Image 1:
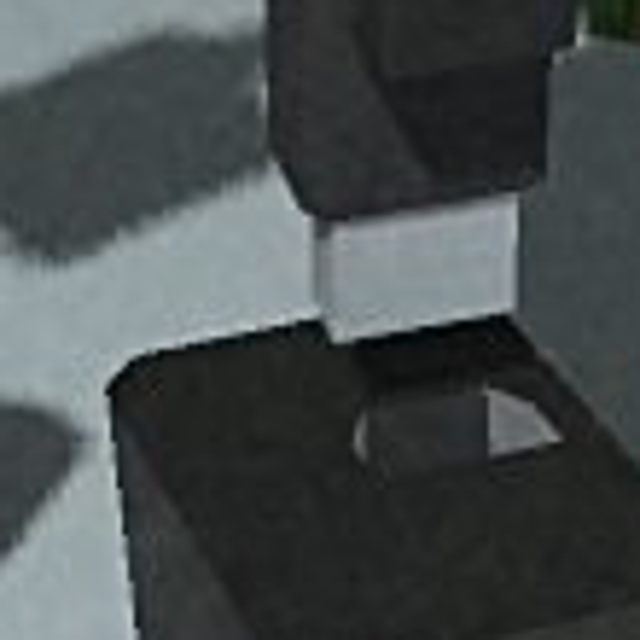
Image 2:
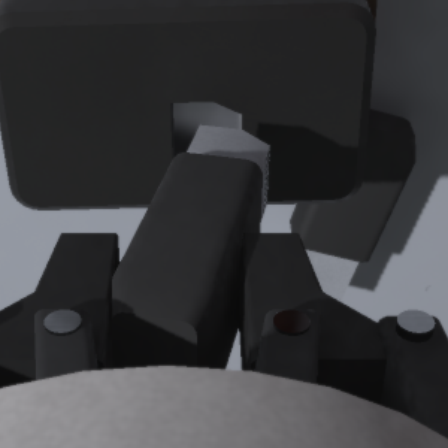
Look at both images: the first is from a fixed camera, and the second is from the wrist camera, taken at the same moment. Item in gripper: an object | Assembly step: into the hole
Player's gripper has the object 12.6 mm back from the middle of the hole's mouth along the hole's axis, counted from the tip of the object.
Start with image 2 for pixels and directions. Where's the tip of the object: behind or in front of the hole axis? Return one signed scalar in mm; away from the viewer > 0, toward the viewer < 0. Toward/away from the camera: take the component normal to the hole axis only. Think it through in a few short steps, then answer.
Image 2: tip at (234,170), hole at (206,145)
Image 1: tip at (404,288), hole at (447,430)
Let g be the gap along the axis, d the offset away from image 2's camera, and s the offset to the right in image 2
s ≈ 4.7 mm
In image 2 it looks 4.5 mm out along the axis: 0.47 g + 0.88 d - 0.02 s = 4.5
In image 1 it looks 13.0 mm out along the axis: 0.89 g + 0.15 d + 0.44 s = 13.0
Solving: g = 12.5 mm, d = -1.5 mm
Answer: -1.5

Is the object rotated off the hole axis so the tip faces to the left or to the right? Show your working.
Tip at (234,170)
30 mm back along its center line: (193,270)
If it were straight, that would be at (240,271)
The difference has a component of 46.9 px to the left
At about 6.71 px/mm, that's 46.9 / 6.71 = 7.0 mm
Its tail end leans asin(7.0 / 30) = 13° that way, so its tip points to the right
Answer: Right
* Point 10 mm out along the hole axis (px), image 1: (440,331)
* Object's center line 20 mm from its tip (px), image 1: (407,105)
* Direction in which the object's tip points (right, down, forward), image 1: [-0.09, 0.78, 0.62]
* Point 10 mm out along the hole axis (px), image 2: (207,172)
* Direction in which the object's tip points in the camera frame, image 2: [0.23, -0.60, 0.77]
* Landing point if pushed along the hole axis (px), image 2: (232,136)
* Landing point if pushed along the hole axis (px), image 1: (414,412)

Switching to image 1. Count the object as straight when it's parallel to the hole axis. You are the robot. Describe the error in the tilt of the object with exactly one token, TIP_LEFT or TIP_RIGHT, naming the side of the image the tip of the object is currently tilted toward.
TIP_LEFT

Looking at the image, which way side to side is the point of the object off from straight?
Left
